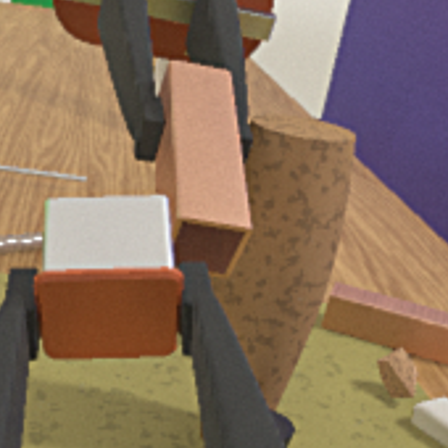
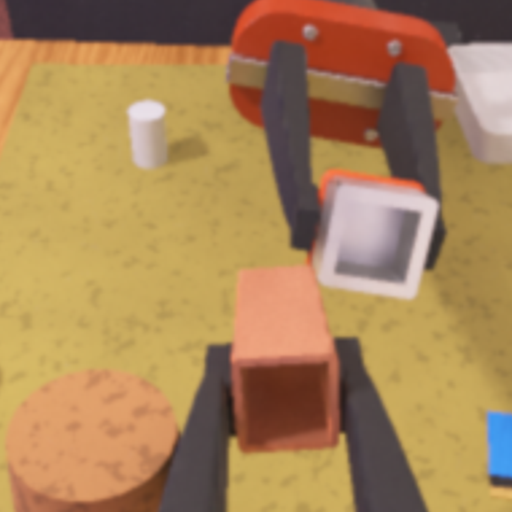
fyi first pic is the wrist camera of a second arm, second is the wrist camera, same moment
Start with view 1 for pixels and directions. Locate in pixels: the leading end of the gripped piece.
(204, 248)

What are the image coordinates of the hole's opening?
(107, 239)

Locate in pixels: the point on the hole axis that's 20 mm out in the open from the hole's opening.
(105, 179)

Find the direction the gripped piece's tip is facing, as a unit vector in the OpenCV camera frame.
[-0.02, 0.78, -0.62]

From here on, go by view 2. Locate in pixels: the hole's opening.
(377, 243)

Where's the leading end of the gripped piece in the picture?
(278, 304)

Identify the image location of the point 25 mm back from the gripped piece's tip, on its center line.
(280, 334)

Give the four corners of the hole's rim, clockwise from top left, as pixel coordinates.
(348, 199), (423, 211), (405, 285), (333, 273)

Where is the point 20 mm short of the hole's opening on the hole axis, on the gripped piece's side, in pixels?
(391, 258)

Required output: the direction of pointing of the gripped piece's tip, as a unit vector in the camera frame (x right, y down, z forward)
[0.02, -0.40, 0.92]

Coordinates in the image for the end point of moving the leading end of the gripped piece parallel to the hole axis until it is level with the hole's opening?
(275, 292)

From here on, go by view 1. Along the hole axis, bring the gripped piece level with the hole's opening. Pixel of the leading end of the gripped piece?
(208, 284)

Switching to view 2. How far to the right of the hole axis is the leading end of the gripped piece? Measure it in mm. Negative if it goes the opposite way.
-27.9

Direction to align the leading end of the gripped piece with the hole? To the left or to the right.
right

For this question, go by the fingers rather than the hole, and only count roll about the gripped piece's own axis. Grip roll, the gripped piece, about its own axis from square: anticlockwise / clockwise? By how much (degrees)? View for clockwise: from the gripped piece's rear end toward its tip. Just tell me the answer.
0°

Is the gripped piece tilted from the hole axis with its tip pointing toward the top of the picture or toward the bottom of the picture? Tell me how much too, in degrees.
up, 1°

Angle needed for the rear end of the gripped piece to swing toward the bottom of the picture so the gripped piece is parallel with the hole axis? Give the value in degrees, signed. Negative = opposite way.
-1

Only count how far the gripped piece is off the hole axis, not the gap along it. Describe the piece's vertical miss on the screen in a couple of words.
Too far down

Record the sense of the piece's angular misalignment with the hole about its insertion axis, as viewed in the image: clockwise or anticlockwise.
anticlockwise

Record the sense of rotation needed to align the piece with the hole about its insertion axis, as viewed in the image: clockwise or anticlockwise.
clockwise

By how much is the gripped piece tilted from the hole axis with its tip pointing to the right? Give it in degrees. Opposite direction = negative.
2

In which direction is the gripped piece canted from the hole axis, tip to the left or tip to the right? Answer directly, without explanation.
right

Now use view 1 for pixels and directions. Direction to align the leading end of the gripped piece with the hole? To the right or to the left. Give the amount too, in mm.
left, 23.7 mm
